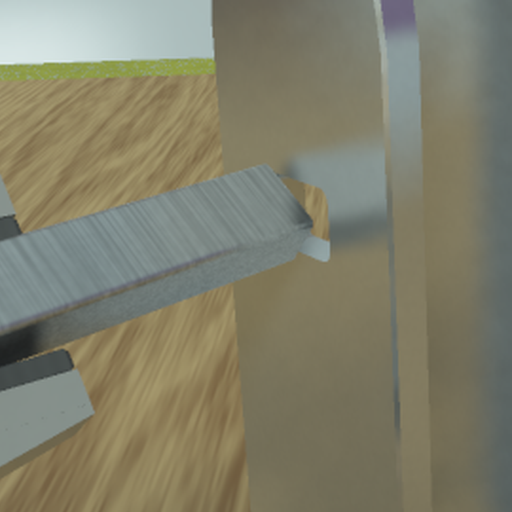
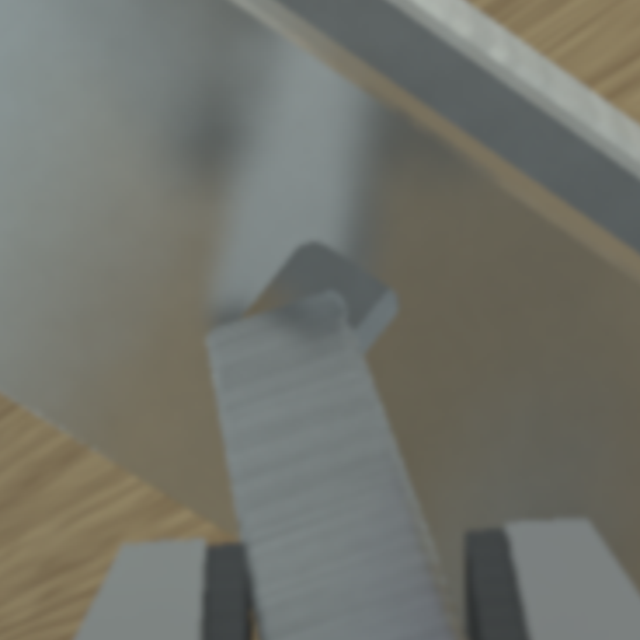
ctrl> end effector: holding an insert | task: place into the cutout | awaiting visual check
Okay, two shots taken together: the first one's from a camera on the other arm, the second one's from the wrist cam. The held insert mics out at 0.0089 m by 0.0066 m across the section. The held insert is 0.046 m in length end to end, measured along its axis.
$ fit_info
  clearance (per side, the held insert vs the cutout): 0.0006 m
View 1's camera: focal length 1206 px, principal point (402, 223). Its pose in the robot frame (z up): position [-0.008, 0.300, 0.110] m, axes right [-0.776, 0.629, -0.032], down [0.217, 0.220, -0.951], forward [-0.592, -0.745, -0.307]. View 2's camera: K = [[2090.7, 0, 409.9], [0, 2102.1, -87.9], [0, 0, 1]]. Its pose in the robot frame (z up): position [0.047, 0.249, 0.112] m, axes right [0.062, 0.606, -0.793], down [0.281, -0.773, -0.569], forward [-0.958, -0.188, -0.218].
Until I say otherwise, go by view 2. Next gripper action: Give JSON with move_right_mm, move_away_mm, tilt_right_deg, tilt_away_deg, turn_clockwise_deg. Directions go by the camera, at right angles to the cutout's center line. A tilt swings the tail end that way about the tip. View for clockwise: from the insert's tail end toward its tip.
{"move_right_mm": 1.6, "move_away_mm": -1.5, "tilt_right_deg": -6, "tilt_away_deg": 7, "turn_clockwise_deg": -37}
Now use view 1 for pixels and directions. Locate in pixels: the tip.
(281, 211)
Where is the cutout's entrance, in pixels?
(300, 217)
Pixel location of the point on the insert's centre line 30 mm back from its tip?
(27, 294)
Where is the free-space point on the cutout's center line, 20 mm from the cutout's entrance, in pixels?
(124, 262)
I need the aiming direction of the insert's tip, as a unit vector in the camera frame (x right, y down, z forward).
[0.67, -0.25, 0.70]
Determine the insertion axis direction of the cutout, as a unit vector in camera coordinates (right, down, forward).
[0.78, -0.22, 0.59]
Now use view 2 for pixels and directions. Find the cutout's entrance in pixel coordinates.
(310, 326)
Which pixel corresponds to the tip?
(285, 355)
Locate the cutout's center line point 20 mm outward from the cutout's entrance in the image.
(316, 498)
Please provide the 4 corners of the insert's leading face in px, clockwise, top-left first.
(211, 334), (333, 293), (358, 375), (238, 416)
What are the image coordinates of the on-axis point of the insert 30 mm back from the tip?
(345, 576)
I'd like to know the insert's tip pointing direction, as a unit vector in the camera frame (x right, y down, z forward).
[-0.16, -0.16, 0.97]
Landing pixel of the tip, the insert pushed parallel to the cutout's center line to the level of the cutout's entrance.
(285, 348)
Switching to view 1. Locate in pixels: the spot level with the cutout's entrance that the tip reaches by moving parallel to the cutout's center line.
(288, 209)
